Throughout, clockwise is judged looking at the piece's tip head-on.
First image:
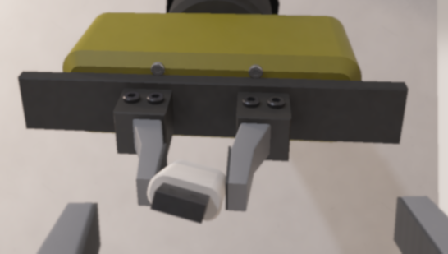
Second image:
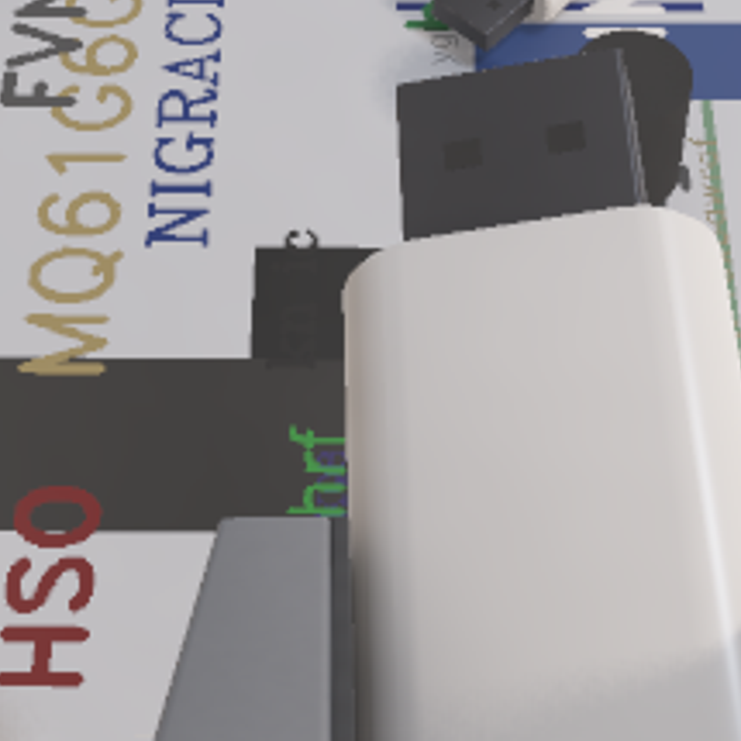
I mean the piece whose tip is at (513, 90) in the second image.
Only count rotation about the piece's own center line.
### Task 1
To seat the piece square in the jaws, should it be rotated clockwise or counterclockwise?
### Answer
Counterclockwise
